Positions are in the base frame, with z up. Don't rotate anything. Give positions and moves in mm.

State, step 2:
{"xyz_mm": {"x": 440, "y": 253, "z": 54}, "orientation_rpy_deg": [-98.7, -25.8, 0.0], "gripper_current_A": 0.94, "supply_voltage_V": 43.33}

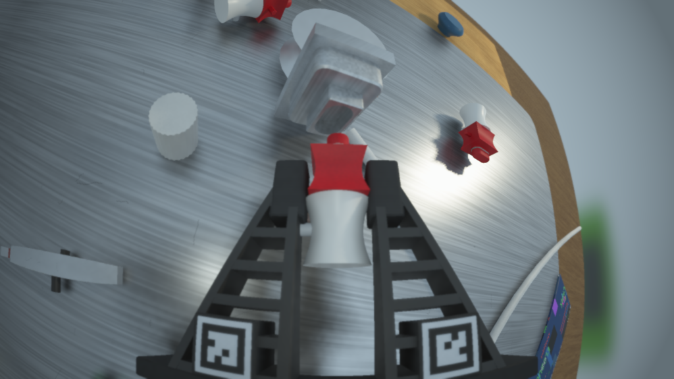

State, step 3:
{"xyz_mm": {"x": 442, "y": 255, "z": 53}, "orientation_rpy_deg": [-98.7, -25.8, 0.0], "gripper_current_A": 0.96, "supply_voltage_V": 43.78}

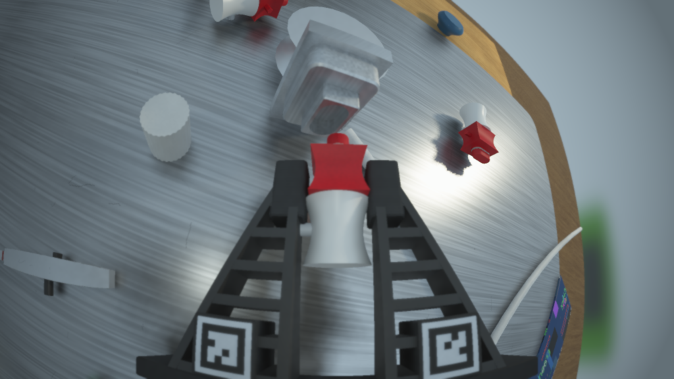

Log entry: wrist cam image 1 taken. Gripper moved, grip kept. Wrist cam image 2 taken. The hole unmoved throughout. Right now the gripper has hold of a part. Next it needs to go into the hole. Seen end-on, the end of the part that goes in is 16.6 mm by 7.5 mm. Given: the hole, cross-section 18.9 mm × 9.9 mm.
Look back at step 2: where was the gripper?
{"x": 440, "y": 253, "z": 54}
